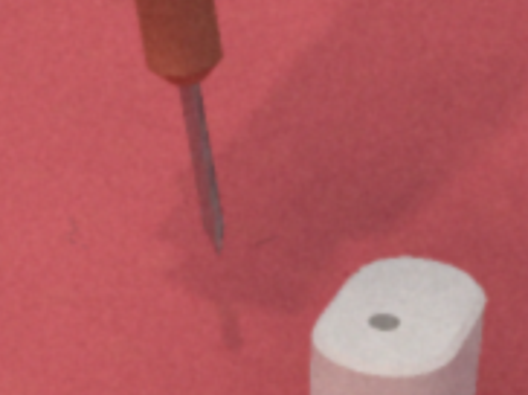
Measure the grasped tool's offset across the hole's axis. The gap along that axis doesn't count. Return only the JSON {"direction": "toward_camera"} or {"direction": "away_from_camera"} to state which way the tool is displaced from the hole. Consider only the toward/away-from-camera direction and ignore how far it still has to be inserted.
{"direction": "away_from_camera"}
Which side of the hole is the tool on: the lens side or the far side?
the far side
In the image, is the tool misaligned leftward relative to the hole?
Yes
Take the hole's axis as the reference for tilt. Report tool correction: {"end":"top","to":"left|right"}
{"end":"top","to":"right"}
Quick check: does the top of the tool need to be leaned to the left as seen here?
No.
